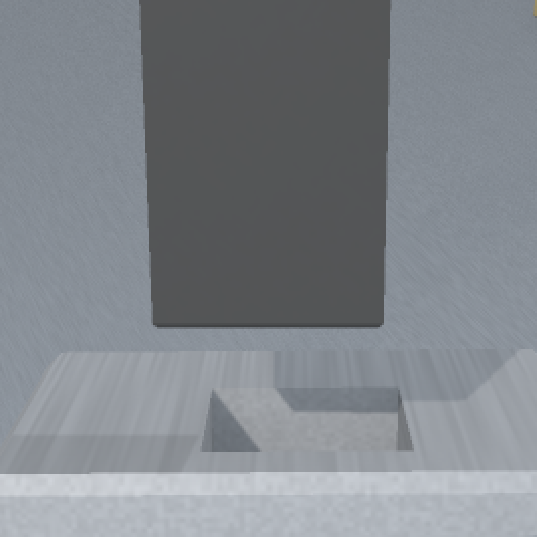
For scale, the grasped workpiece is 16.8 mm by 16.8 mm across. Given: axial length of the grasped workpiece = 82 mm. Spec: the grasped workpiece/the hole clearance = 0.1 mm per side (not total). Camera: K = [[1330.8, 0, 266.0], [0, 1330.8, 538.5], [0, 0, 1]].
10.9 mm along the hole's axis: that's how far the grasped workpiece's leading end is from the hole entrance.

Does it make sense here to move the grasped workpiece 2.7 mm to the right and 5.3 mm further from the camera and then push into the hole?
No. Tilt the grasped workpiece's back end 3 deg nearer to the camera, pivoting on its tip. Then make that move, and push it straight in.
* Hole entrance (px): (305, 417)
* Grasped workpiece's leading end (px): (272, 307)
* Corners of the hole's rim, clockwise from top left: (212, 388), (398, 386), (413, 450), (200, 452)
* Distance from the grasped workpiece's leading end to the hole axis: 6.0 mm
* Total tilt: 3 deg
